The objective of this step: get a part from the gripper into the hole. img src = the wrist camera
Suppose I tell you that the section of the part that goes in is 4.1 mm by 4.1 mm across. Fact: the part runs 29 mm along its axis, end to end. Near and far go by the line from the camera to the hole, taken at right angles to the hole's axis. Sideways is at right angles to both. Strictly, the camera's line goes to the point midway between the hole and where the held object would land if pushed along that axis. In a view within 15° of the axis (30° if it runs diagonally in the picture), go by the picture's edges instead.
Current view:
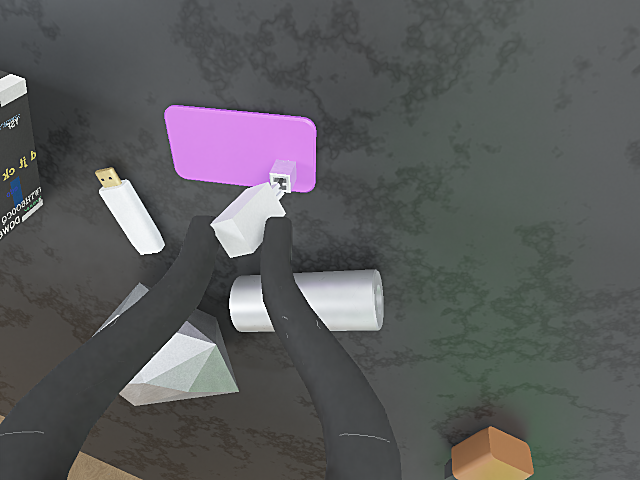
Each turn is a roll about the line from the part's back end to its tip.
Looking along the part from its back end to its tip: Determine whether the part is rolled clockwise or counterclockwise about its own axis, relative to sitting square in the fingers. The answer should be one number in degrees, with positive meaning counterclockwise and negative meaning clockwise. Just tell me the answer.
+29
